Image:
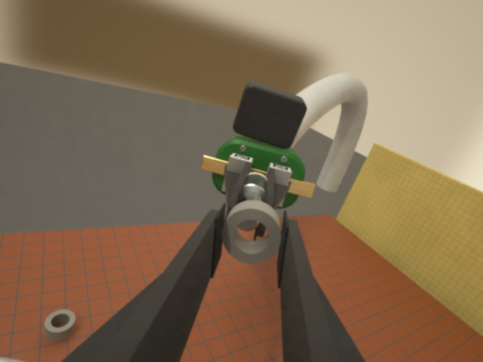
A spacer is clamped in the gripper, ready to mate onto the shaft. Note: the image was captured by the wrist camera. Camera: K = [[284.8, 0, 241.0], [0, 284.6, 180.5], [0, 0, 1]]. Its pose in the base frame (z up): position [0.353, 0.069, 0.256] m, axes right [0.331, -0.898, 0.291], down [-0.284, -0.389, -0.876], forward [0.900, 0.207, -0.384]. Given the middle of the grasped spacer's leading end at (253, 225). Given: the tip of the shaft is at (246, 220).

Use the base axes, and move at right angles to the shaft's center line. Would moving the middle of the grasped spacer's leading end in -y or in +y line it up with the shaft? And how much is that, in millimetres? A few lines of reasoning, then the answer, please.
Move right ≈ -3.3 mm, along [0.21, -0.97, 0.13]
Move away from the camera ≈ 1.9 mm, along [-0.12, -0.15, -0.98]
y: -3.3 × -0.97 + 1.9 × -0.15 = 2.9 mm
So: +y, 2.9 mm

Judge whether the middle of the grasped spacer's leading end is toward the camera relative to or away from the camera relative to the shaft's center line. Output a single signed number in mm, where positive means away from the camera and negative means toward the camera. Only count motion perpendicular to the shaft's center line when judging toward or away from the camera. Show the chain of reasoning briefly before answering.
Leading end at (253, 225), shaft at (246, 220)
Gap along the axis ≈ 9.7 mm
Pushed straight on, it lands at (254, 217)
Its miss has a component of 4.1 px toward the camera
Scale that way ≈ 2.09 px/mm
Offset = 4.1 / 2.09 = 2.0 mm
So: -2.0

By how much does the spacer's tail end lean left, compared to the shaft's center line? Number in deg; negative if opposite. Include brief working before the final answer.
Leading end at (253, 225)
10 mm back along its center line: (251, 235)
If it were straight, that would be at (251, 235)
The difference has a component of 0.0 px left
At about 2.62 px/mm, that's 0.0 / 2.62 = 0.0 mm
Its tail end leans asin(0.0 / 10) = 0° that way
So: 0

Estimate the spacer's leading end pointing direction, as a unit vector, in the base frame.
[0.97, 0.19, -0.15]

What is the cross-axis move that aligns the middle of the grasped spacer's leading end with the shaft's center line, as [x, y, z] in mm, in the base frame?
[-0.9, 2.9, -2.3]
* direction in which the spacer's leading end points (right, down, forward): [0.11, -0.22, 0.97]
